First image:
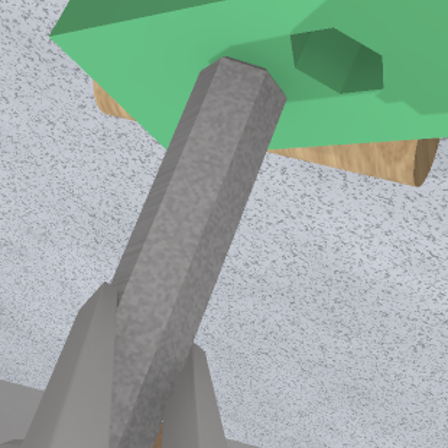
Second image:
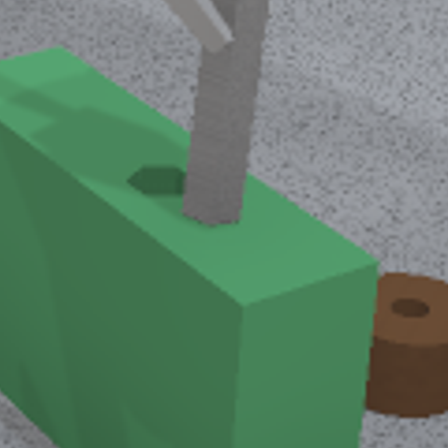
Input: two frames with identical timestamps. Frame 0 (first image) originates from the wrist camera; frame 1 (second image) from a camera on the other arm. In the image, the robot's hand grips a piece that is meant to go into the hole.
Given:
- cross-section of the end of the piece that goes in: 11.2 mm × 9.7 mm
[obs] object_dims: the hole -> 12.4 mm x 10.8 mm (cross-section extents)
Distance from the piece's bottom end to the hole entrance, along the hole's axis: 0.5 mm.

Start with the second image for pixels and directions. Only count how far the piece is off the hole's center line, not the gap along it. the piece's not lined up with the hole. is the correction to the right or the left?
to the left
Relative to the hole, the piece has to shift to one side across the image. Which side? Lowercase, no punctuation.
left
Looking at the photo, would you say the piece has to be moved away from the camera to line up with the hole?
Yes
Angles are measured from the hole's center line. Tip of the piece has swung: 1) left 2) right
1
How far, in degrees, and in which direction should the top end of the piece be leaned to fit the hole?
3° to the left
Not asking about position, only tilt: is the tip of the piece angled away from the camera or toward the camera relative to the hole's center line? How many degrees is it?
2 degrees toward
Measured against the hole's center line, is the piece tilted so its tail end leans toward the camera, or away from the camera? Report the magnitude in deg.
2 degrees away
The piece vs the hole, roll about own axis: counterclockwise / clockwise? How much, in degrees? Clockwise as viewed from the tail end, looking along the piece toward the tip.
20 degrees counterclockwise
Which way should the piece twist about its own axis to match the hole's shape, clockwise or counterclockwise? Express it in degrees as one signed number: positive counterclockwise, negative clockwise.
-20
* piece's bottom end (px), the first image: (245, 79)
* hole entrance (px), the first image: (337, 62)
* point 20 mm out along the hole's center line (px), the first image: (273, 208)
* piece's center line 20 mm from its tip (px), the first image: (187, 222)
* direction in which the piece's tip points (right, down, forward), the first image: [0.36, -0.87, 0.35]
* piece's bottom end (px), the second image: (211, 212)
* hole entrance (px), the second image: (161, 181)
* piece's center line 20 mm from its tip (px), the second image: (225, 104)
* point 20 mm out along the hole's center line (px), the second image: (166, 76)
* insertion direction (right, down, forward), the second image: [0.01, 0.88, 0.48]
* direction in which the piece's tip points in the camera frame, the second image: [-0.05, 0.89, 0.45]
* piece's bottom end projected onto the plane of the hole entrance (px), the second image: (211, 215)
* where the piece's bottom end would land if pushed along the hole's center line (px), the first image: (246, 76)
